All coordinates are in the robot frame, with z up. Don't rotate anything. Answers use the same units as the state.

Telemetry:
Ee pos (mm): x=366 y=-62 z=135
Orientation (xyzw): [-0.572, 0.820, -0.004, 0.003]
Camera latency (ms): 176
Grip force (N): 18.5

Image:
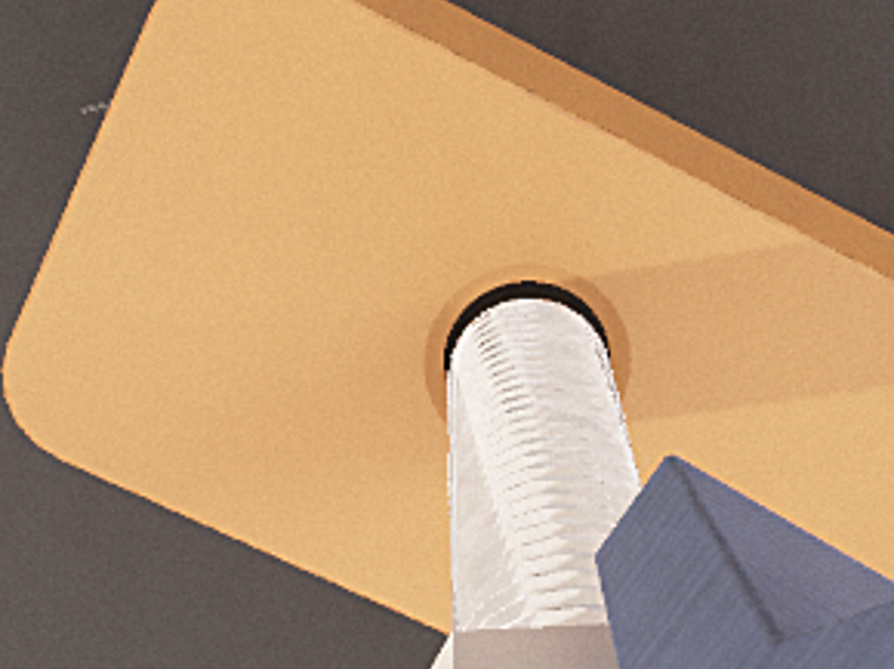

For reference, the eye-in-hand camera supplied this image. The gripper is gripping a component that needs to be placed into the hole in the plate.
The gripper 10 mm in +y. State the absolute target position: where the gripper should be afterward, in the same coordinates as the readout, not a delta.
x=366 y=-52 z=135
